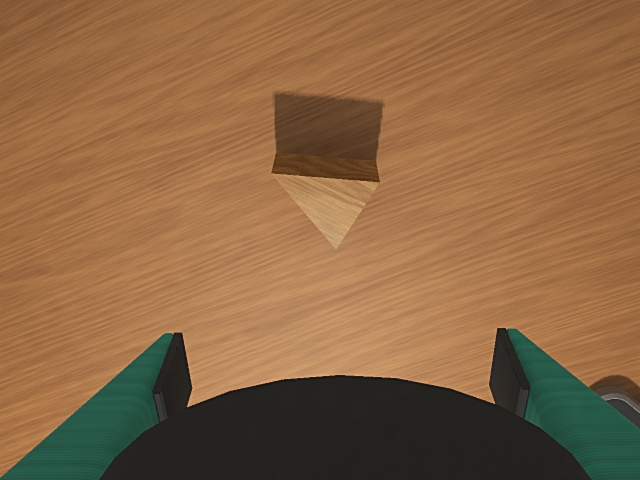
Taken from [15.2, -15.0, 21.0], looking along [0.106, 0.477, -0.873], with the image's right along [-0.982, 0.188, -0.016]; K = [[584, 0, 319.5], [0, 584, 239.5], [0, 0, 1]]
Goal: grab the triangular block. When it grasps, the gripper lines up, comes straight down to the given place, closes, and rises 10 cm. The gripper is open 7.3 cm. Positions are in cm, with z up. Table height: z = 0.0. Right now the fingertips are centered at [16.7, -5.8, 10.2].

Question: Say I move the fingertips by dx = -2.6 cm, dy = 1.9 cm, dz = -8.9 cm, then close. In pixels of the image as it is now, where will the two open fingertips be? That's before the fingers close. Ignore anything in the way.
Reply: [315, 235] and [506, 232]

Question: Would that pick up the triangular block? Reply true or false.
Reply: false
